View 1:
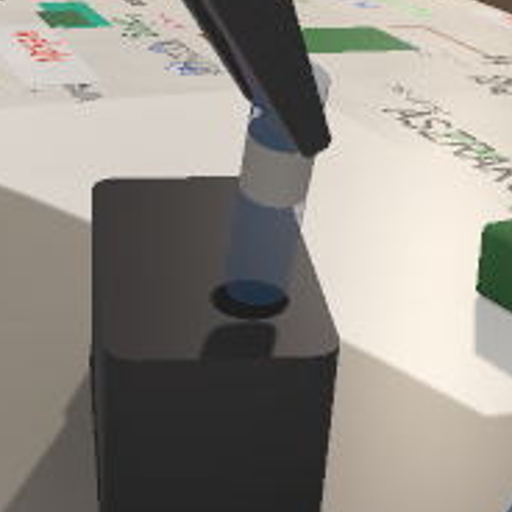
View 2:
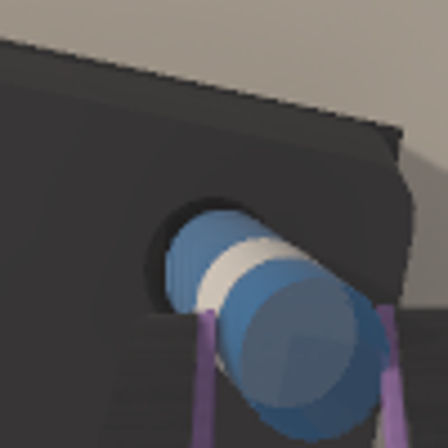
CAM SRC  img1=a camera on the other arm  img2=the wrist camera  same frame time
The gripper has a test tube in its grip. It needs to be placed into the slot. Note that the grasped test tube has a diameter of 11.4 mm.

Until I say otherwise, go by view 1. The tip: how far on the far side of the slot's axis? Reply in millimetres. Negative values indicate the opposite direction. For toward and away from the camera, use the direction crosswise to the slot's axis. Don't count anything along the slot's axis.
-1
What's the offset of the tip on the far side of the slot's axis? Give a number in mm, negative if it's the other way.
-1
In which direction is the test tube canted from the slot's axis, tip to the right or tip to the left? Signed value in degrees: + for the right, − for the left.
-5
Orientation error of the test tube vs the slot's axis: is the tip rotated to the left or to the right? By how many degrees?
left, 5 degrees
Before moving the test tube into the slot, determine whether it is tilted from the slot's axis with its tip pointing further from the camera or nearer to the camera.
further
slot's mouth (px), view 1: [249, 299]
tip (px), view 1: [255, 285]
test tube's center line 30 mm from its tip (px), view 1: [281, 142]
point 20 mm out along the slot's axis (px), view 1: [256, 195]
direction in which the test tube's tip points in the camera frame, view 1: [-0.10, 0.76, 0.65]
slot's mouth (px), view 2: [213, 269]
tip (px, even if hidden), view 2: [221, 269]
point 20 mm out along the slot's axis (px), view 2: [204, 310]
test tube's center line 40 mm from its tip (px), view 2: [308, 351]
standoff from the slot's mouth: 3 mm
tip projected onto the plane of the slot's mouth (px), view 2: [222, 264]
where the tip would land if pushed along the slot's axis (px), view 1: [254, 301]
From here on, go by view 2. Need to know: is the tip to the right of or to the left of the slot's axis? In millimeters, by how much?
right, 1 mm
